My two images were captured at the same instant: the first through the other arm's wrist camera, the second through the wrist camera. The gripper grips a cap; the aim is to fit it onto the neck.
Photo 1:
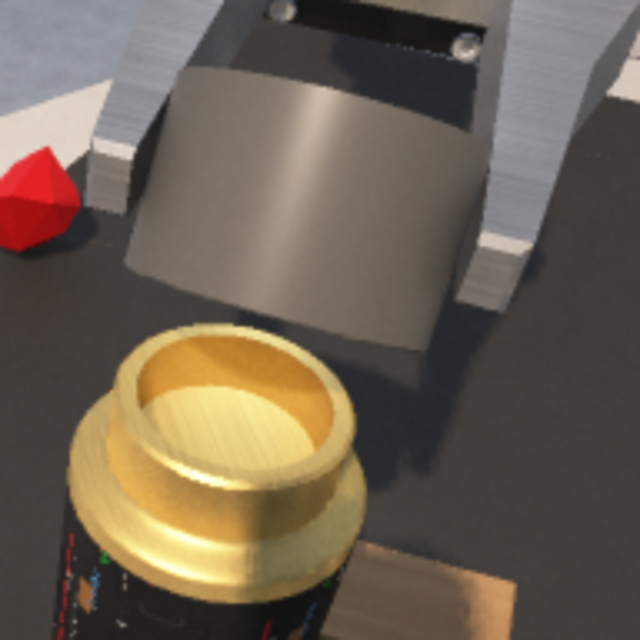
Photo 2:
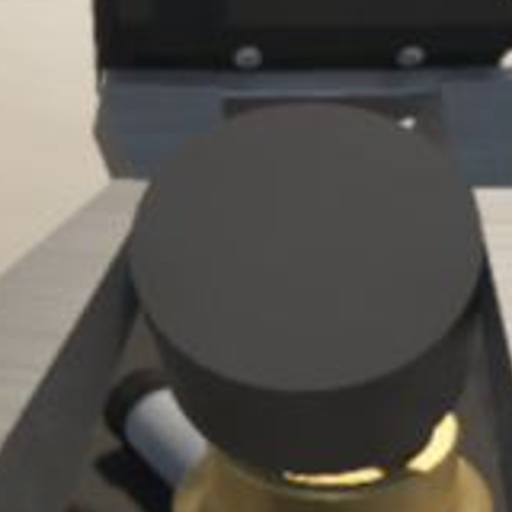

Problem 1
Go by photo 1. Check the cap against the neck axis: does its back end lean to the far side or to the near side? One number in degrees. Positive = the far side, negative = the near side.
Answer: +32.1
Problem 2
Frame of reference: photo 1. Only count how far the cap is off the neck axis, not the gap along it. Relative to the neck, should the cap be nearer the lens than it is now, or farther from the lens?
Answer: Nearer
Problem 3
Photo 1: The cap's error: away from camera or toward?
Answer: Away from the camera.
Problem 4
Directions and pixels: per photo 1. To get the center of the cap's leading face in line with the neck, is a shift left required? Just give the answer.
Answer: yes
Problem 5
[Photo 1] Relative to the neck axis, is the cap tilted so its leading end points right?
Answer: no
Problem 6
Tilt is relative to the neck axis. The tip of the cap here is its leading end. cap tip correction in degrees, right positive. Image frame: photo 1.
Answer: 3.2
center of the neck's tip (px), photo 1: [234, 397]
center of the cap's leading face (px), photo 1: [271, 307]
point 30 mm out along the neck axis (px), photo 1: [282, 199]
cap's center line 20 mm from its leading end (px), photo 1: [321, 146]
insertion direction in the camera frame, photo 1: [-0.08, 0.74, 0.67]
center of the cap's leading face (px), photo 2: [317, 339]
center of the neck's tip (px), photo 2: [332, 425]
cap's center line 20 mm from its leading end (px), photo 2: [307, 254]
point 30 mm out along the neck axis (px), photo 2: [331, 218]
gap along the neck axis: 14 mm
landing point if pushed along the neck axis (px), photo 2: [318, 432]
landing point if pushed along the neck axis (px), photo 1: [250, 391]
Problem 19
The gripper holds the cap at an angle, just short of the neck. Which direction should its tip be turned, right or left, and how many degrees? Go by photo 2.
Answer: Left, 2.6 degrees
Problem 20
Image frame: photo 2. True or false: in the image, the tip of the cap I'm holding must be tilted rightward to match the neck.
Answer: False
